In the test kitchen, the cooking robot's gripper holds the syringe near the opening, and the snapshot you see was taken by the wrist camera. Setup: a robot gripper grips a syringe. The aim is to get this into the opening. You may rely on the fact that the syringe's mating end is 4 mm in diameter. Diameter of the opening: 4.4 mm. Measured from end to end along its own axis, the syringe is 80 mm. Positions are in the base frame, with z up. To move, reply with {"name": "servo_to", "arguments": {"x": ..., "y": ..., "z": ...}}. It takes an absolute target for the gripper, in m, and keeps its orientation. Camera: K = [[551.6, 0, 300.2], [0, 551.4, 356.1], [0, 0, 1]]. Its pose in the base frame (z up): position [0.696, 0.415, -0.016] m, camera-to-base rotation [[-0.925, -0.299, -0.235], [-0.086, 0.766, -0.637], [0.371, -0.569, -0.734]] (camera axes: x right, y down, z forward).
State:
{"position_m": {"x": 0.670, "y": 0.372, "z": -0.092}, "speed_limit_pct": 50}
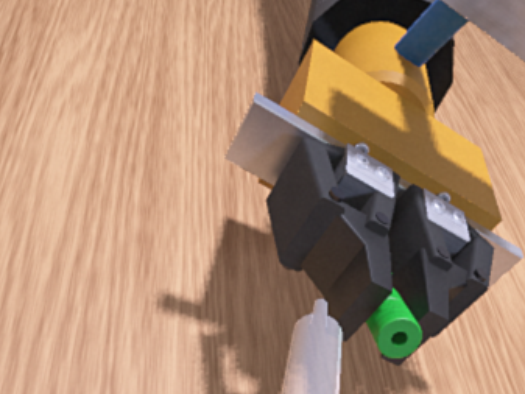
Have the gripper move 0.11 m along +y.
{"name": "servo_to", "arguments": {"x": 0.670, "y": 0.482, "z": -0.092}}
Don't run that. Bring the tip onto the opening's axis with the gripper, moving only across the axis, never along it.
{"name": "servo_to", "arguments": {"x": 0.646, "y": 0.372, "z": -0.095}}
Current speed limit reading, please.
50%
